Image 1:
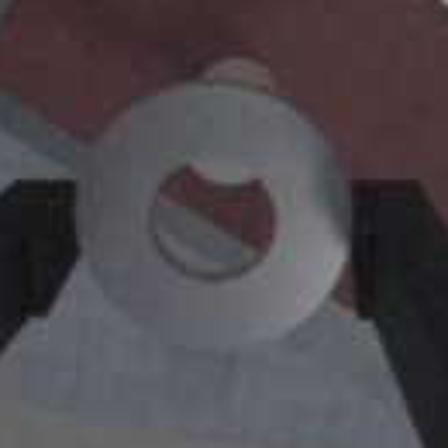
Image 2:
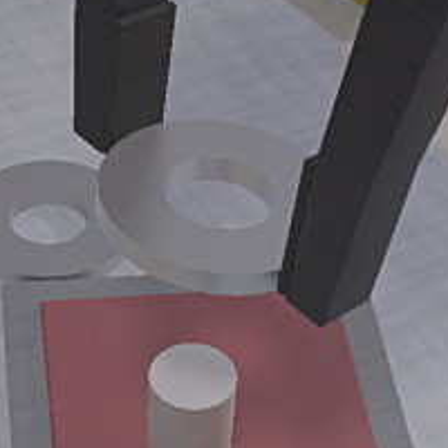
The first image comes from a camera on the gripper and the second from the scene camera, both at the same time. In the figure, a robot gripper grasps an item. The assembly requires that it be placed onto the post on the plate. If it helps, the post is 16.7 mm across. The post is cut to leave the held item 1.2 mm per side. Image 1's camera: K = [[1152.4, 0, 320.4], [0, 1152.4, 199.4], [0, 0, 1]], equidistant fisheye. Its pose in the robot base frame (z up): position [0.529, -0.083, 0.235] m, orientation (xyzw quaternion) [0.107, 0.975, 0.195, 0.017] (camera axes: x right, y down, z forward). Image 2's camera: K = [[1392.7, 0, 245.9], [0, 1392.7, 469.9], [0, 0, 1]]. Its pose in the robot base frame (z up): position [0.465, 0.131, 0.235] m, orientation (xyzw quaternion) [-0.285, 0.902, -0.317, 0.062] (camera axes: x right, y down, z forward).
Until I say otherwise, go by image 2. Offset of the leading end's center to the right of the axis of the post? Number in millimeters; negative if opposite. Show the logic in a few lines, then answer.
Leading end at (217, 214), post at (193, 375)
Gap along the axis ≈ 39.3 mm
Pushed straight on, it lands at (206, 370)
Its miss has a component of 12.8 px to the right
Scale that way ≈ 5.26 px/mm
Offset = 12.8 / 5.26 = 2.4 mm
Final answer: 2.4

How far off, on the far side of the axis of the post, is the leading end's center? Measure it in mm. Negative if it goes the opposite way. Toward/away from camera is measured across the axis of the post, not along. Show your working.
Image 2: leading end at (217, 214), post at (193, 375)
Image 1: leading end at (214, 212), post at (228, 142)
Let g be the gap along the axis, d the offset away from image 2's camera, and s the offset to the right in image 2
s ≈ 2.4 mm
In image 2 it looks 27.2 mm out along the axis: 0.66 g + 0.75 d - 0.01 s = 27.2
In image 1 it looks 10.7 mm out along the axis: 0.34 g - 0.51 d - 0.79 s = 10.7
Solving: g = 39.4 mm, d = 1.6 mm
Final answer: 1.6

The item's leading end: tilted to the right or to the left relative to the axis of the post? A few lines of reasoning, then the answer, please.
Leading end at (217, 214)
10 mm back along its center line: (225, 166)
If it were straight, that would be at (220, 168)
The difference has a component of 4.6 px to the right
At about 6.15 px/mm, that's 4.6 / 6.15 = 0.7 mm
Its tail end leans asin(0.7 / 10) = 4° that way, so its leading end points to the left
Final answer: Left

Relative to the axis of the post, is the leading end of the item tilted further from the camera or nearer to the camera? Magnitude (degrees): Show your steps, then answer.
If it were straight, the item would be seen about 48° from end-on
It's seen about 52° from end-on
Its tail end leans 52 - 48 = 4° further from the camera, so its leading end points nearer to the camera
Final answer: 4 degrees nearer

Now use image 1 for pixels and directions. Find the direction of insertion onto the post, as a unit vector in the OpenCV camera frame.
[-0.01, -0.38, 0.92]

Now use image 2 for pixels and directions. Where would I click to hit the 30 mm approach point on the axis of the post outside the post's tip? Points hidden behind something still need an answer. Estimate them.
(199, 260)

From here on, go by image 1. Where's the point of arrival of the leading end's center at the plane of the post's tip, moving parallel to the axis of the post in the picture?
(231, 127)
